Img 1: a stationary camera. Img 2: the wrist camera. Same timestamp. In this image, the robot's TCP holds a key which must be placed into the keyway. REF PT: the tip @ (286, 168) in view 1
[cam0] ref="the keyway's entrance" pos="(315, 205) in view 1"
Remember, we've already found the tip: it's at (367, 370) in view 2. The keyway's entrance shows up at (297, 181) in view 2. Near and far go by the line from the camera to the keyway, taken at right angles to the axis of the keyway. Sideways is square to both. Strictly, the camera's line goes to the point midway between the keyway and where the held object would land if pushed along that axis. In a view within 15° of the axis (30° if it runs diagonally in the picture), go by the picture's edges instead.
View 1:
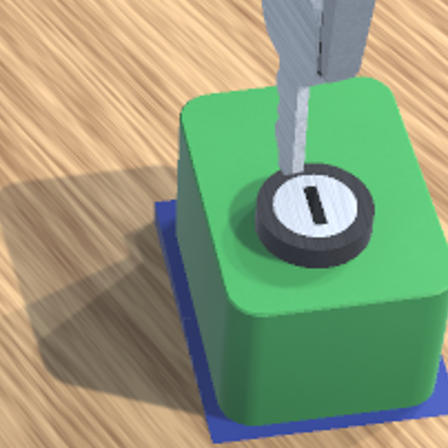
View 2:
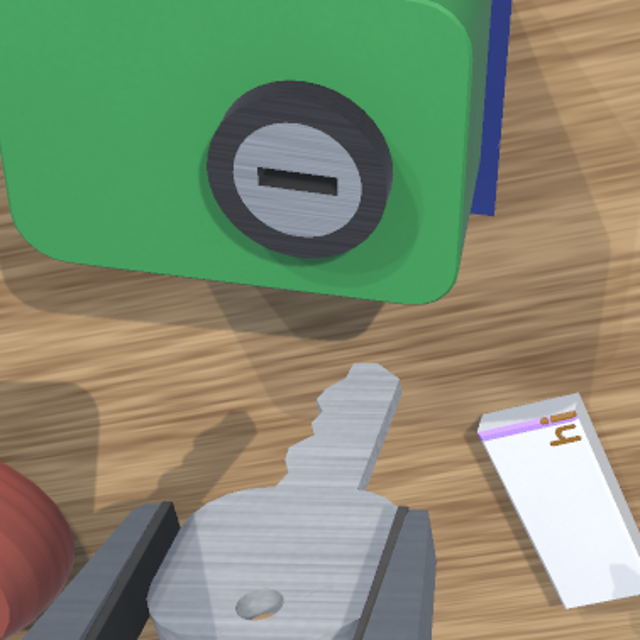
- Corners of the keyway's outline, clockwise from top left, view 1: (302, 187), (315, 185), (328, 224), (314, 225)
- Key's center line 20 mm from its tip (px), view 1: (292, 76)
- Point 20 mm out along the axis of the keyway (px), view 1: (323, 128)
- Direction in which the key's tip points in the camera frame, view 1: [0.08, 0.73, 0.68]
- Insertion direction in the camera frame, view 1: [0.08, 0.67, 0.74]
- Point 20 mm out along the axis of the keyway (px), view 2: (262, 265)
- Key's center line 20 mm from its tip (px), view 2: (320, 481)
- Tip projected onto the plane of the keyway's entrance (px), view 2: (396, 262)
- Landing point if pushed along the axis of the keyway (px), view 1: (278, 261)

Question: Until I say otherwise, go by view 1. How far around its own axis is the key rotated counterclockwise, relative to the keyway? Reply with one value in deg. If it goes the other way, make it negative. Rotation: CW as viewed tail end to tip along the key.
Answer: 9.7

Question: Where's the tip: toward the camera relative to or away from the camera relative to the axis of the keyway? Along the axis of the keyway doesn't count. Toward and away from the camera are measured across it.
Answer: Toward

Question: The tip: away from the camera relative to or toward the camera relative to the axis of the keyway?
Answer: Toward

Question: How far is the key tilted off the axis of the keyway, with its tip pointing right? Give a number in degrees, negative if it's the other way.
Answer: 1.1

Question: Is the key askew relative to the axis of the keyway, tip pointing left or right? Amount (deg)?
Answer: 1.1 deg right

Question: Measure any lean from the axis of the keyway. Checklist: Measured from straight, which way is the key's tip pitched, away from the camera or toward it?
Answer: The tip is pitched 4.4° toward the camera.

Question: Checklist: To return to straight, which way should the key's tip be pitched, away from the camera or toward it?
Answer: The tip should be pitched 4.4° away from the camera.

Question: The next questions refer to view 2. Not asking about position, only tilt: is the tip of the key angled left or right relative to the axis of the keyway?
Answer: Right

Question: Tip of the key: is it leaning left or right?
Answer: Right.
